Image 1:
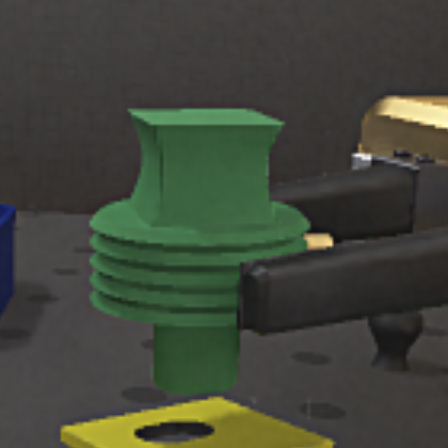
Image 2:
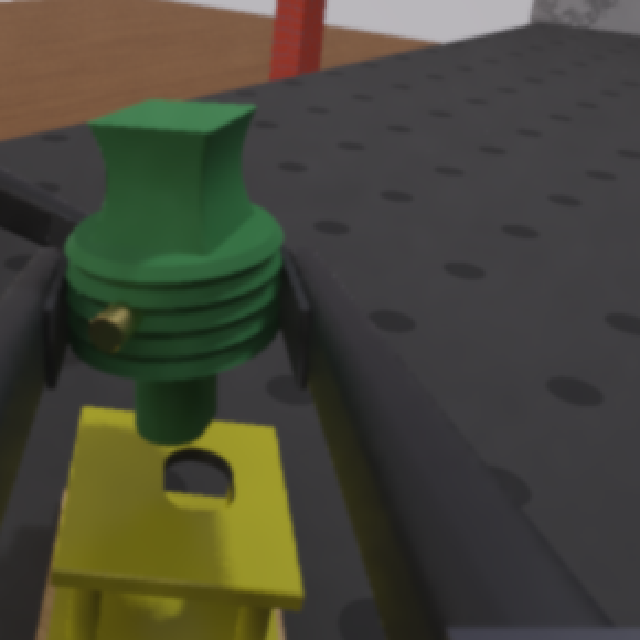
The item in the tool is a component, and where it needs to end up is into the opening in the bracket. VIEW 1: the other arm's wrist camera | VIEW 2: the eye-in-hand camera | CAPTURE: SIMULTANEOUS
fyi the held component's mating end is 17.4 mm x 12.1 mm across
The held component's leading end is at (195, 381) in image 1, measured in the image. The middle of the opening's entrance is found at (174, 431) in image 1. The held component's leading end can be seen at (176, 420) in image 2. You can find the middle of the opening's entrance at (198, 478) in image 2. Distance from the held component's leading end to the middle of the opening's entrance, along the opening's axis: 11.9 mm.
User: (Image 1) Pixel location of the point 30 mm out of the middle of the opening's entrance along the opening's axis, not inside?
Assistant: (177, 289)
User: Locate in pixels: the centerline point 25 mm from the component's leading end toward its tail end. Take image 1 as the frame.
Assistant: (199, 262)
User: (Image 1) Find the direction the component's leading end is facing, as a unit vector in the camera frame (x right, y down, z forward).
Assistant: [0.00, 0.90, 0.43]
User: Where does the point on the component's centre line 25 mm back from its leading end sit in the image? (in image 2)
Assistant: (176, 283)
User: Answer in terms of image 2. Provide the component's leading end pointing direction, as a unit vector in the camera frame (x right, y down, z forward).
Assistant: [0.00, 0.97, 0.24]
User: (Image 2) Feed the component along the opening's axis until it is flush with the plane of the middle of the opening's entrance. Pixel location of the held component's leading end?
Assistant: (168, 478)
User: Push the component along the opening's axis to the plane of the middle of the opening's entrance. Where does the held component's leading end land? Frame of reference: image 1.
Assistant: (193, 437)
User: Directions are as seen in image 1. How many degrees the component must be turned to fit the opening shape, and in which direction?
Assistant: 21° counterclockwise
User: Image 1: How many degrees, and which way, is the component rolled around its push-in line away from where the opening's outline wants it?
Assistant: 21° clockwise.
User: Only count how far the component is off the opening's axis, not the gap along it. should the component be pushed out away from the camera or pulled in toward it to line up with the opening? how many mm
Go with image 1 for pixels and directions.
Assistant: pushed out away from the camera, 3.8 mm
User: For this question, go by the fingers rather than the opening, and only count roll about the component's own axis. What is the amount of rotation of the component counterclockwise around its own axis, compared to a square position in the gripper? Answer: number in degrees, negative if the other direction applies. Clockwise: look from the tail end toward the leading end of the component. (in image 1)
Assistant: -21
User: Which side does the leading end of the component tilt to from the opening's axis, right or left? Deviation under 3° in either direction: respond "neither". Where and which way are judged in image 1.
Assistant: neither
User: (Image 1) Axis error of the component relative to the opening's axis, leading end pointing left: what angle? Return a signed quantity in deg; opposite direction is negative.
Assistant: 1
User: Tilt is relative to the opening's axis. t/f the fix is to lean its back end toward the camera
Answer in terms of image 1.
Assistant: false
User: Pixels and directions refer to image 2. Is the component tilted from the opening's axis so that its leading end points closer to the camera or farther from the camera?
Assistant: Closer
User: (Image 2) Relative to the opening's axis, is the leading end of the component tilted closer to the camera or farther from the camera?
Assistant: Closer
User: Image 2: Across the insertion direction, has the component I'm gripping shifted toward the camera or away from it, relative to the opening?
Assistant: It has shifted toward the camera.
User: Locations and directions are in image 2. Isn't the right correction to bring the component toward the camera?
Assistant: No
